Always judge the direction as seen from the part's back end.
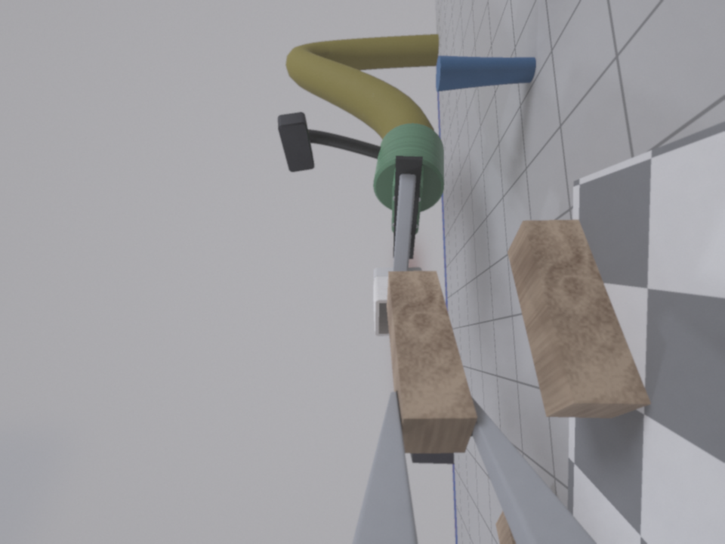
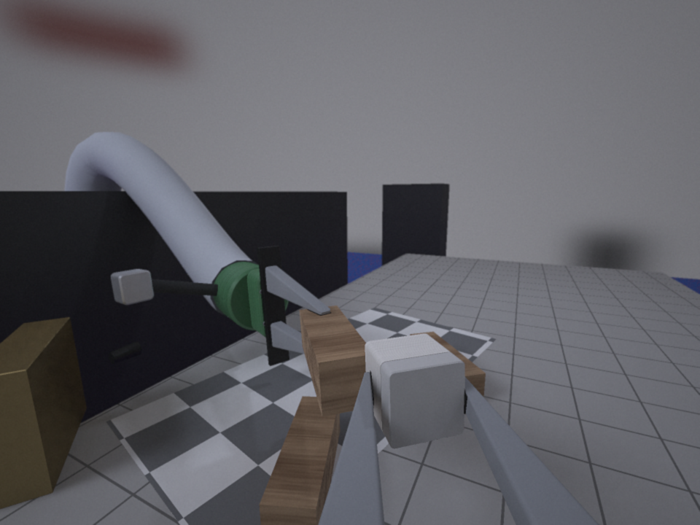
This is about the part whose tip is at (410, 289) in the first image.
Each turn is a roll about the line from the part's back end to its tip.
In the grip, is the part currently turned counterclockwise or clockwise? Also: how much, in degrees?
0.0°
